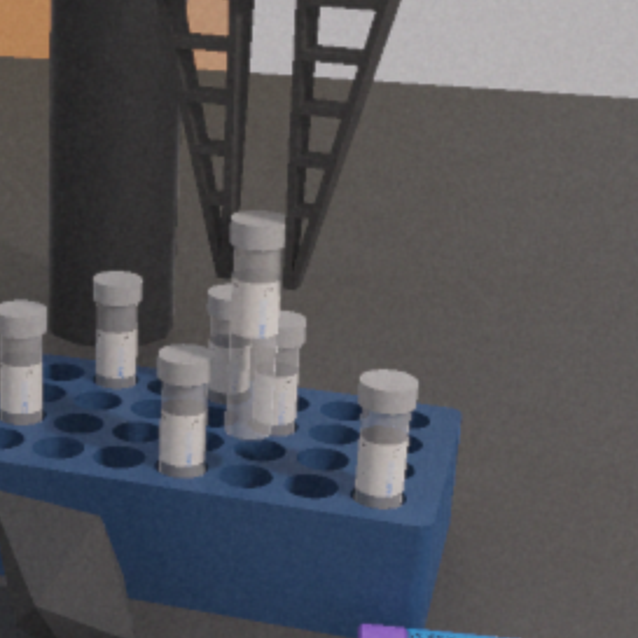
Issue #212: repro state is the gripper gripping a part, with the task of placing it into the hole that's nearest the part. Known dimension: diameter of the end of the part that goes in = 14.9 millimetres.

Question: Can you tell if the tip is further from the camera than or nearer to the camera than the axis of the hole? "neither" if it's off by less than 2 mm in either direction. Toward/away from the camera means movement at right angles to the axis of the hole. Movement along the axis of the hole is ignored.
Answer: neither
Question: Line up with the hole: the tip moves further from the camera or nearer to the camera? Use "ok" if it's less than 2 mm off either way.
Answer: ok
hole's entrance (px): (245, 476)
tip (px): (248, 432)
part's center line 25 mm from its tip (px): (252, 360)
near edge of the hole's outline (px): (244, 488)
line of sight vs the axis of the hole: 64.3°
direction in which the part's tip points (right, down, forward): [-0.02, 0.93, 0.37]
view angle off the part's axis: 66.0°
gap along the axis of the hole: 15.7 mm
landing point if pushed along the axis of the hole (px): (245, 476)
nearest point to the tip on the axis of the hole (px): (248, 432)
